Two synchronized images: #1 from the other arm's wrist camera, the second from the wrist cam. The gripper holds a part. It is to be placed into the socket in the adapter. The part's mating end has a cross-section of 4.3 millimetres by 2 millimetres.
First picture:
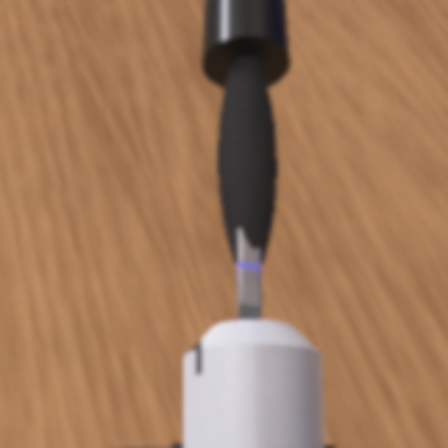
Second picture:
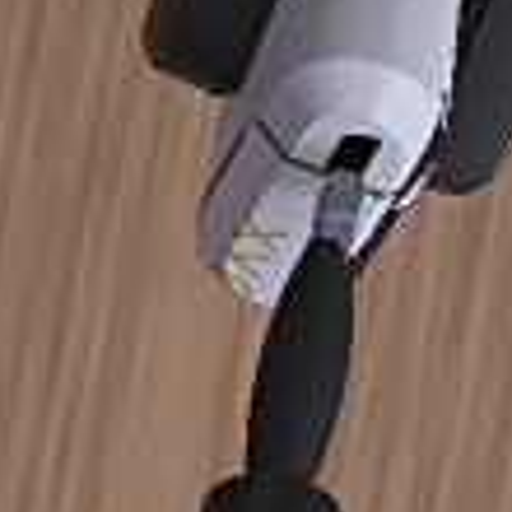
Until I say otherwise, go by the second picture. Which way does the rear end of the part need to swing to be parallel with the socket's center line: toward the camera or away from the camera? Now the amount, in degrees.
Toward, 9°
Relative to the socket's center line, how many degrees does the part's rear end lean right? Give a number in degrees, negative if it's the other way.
-3
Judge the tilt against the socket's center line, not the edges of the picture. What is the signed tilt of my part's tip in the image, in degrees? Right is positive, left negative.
3°
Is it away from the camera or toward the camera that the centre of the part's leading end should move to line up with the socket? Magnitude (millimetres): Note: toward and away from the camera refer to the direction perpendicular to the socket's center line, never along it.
Toward, 1 mm
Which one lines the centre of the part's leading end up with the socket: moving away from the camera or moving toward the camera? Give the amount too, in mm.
Toward, 1 mm
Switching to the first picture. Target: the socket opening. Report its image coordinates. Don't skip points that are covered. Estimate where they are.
[250, 328]
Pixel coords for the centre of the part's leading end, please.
[249, 313]
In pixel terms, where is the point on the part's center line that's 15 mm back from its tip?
[247, 155]
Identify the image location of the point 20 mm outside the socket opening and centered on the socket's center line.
[248, 102]
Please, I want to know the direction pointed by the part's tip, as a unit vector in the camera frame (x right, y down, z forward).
[0.02, 0.91, -0.42]
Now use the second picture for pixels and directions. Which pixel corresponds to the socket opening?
[350, 157]
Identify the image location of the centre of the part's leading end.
[340, 187]
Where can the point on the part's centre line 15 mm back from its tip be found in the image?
[299, 384]
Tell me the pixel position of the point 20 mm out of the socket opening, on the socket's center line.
[316, 392]
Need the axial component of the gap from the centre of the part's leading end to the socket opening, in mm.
2 mm
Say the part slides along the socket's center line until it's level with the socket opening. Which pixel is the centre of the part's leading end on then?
[343, 170]
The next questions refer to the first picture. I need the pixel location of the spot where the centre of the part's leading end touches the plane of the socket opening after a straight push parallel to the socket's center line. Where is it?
[250, 330]
